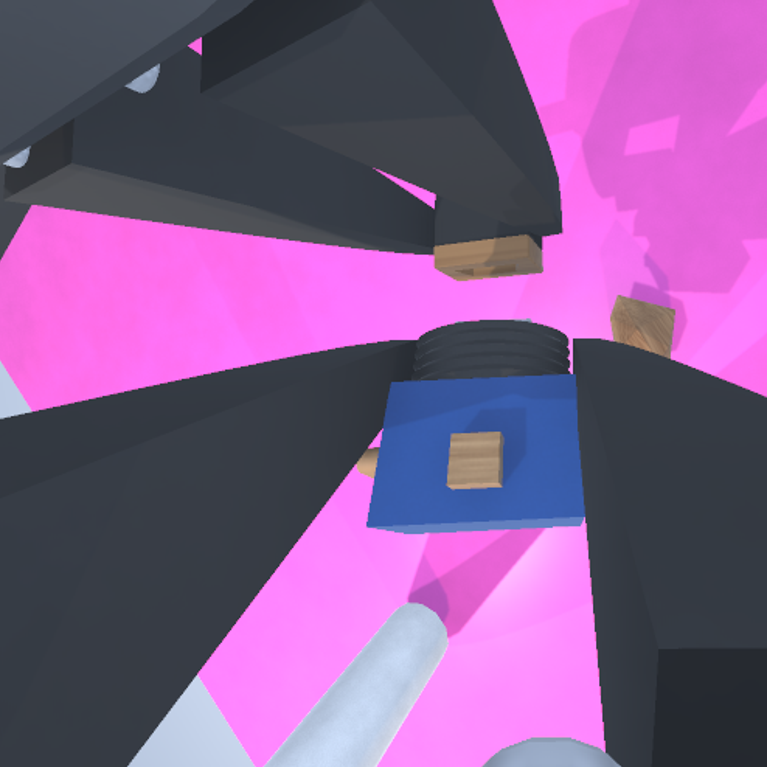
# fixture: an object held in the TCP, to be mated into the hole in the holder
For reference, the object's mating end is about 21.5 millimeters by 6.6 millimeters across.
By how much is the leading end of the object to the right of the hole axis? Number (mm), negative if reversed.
1.3

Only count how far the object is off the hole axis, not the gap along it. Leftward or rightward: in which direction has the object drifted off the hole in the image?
Rightward

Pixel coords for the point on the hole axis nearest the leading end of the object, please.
[490, 335]

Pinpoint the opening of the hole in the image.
[489, 270]

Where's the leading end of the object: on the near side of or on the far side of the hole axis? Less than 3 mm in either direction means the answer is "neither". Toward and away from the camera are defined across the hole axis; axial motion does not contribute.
near side

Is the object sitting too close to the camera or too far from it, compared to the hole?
Too close

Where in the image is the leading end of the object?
[494, 325]

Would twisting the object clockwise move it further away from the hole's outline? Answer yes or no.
Yes

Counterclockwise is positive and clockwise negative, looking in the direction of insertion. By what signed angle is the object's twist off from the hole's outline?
-14°

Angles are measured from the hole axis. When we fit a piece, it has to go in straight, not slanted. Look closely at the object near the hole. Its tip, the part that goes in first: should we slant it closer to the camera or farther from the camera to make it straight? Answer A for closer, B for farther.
A

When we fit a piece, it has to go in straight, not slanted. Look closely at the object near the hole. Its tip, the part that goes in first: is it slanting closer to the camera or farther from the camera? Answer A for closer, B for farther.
B

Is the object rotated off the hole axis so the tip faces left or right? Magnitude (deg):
right, 2°

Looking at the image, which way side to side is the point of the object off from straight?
Right

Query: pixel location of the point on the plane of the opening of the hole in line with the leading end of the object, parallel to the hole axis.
[494, 251]

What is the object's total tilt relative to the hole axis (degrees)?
20°
